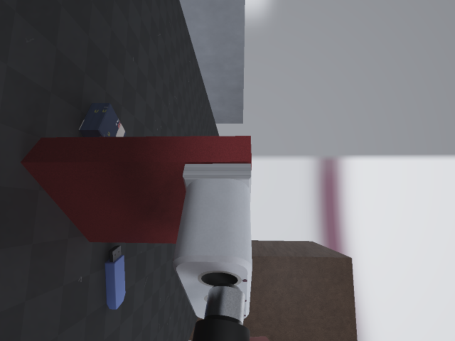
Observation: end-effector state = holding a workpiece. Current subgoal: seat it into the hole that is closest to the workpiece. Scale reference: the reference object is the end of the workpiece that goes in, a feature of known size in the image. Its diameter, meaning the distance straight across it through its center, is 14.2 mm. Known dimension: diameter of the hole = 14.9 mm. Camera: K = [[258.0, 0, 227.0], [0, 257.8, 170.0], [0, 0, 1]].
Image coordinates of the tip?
(227, 288)
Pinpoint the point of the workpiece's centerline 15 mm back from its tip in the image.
(222, 331)
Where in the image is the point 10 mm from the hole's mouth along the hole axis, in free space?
(218, 306)
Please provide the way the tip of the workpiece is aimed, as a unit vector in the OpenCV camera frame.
[0.13, -0.68, 0.72]
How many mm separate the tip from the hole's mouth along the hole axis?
3 mm
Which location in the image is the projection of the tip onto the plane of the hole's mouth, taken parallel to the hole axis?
(227, 279)
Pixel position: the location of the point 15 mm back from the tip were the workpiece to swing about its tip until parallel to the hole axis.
(225, 332)
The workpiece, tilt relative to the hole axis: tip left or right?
Right
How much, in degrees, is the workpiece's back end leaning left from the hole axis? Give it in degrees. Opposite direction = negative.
5
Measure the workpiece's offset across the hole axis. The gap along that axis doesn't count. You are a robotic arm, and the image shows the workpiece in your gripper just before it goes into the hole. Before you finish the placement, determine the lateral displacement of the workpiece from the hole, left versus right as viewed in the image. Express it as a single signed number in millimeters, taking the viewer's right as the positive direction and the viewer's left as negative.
+3 mm
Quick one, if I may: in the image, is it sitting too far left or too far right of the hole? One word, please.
right
